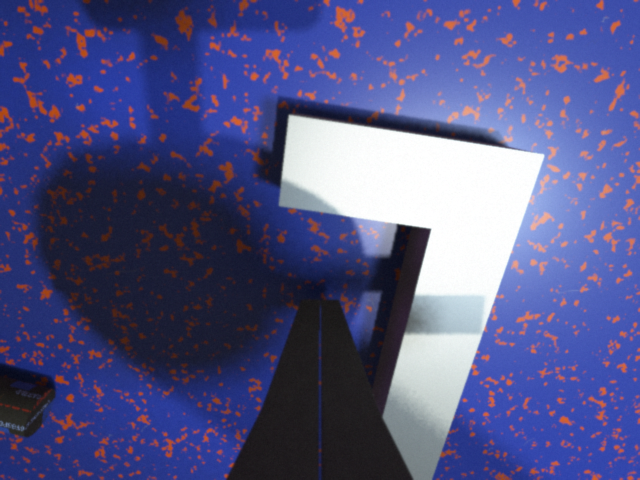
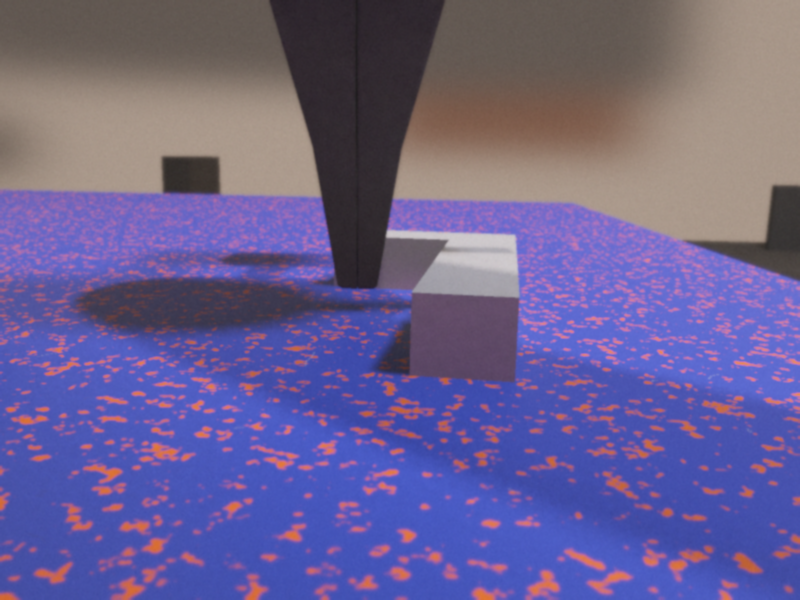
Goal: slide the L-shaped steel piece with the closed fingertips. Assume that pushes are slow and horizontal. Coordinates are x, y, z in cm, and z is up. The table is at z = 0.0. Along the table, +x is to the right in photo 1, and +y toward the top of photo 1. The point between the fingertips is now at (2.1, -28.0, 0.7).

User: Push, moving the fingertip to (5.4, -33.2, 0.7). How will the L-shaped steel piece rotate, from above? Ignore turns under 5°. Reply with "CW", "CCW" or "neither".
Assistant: CCW
